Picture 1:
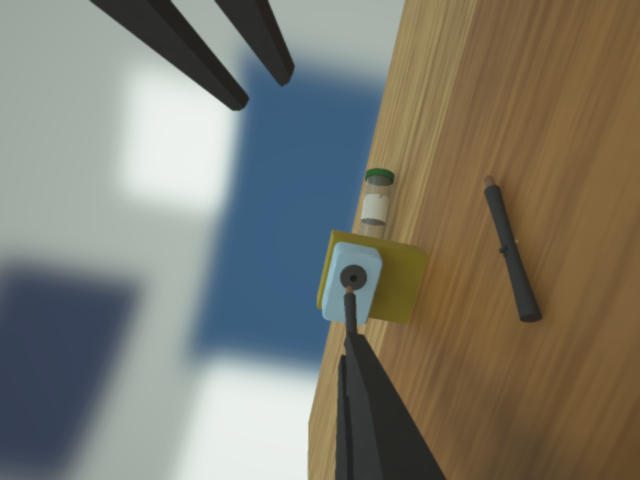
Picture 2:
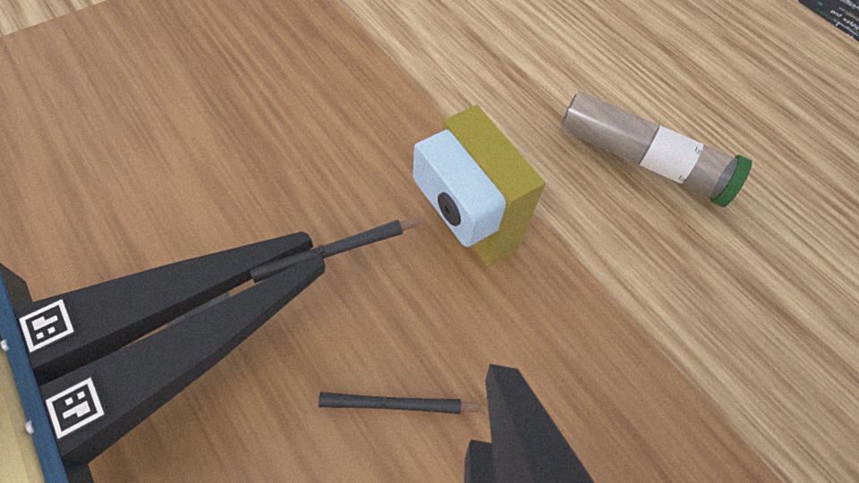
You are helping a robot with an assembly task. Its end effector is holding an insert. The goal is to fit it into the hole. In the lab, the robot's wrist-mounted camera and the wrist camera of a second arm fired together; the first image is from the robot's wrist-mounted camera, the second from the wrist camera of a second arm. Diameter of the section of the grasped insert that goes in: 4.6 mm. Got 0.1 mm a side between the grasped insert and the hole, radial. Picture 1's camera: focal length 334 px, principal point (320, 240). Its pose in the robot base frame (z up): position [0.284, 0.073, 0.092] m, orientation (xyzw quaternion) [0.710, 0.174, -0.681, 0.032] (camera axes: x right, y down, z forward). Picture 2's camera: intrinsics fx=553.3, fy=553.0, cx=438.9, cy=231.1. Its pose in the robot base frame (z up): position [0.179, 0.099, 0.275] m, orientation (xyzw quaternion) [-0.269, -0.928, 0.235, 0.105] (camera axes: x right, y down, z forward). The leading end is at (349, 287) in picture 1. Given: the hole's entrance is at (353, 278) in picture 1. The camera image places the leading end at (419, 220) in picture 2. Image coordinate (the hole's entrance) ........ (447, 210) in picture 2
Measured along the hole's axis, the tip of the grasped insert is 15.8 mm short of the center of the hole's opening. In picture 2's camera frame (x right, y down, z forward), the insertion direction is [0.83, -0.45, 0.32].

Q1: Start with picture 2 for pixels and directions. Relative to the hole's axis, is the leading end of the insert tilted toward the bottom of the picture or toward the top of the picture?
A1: down

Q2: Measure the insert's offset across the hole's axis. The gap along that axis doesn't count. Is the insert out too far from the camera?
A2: No

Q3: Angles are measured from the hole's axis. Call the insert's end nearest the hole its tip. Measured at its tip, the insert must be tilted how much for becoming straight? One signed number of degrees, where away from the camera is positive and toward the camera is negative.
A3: +3°

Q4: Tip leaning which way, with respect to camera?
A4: Toward the camera.
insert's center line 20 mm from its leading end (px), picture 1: (350, 308)
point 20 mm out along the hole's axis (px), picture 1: (357, 292)
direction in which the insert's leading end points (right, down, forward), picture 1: [0.05, -0.44, 0.90]
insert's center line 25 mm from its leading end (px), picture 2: (368, 237)
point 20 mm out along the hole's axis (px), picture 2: (411, 229)
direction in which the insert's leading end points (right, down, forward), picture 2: [0.91, -0.31, 0.28]
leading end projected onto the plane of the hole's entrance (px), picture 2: (448, 205)
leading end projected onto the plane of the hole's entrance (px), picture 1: (346, 277)
